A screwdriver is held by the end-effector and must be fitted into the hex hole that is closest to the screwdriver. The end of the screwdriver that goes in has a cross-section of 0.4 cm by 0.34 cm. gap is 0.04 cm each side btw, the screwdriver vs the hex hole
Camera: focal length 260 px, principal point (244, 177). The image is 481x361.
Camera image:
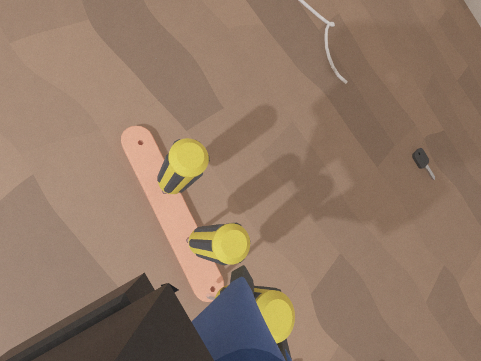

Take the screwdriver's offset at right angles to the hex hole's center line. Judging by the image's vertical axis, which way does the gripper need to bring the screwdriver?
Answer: Up
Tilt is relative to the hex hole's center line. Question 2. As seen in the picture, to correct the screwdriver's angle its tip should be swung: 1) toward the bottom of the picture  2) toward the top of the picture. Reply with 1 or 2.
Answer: 2
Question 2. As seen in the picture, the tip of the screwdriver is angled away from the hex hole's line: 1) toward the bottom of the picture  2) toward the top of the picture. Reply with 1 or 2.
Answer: 1
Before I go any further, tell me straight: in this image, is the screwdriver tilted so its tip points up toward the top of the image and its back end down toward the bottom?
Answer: No
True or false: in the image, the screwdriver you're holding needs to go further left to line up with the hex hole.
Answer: False
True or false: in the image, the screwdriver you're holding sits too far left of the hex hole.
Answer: True
